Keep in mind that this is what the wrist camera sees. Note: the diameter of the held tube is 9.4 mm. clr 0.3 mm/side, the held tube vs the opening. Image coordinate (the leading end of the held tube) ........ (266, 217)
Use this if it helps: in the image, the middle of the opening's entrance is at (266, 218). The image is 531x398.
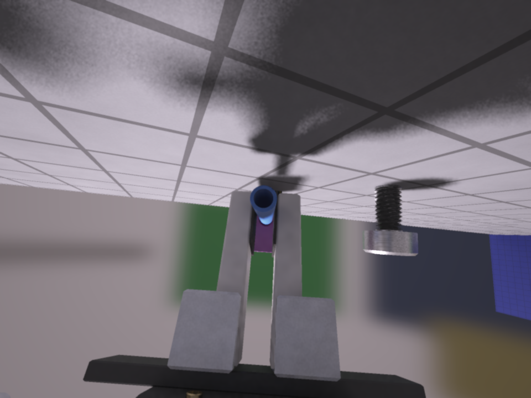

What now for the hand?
It's lined up and straight, so push it straight in.
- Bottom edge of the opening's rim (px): (266, 225)
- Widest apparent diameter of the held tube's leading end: 13 px
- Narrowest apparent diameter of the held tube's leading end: 12 px
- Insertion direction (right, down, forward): [0.01, 0.15, 0.99]
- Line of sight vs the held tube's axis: 4°
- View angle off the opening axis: 4°
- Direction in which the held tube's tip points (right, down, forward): [0.01, 0.15, 0.99]
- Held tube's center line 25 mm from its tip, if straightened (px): (266, 215)
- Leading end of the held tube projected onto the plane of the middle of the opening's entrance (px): (266, 218)
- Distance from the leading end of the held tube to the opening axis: 0.3 mm
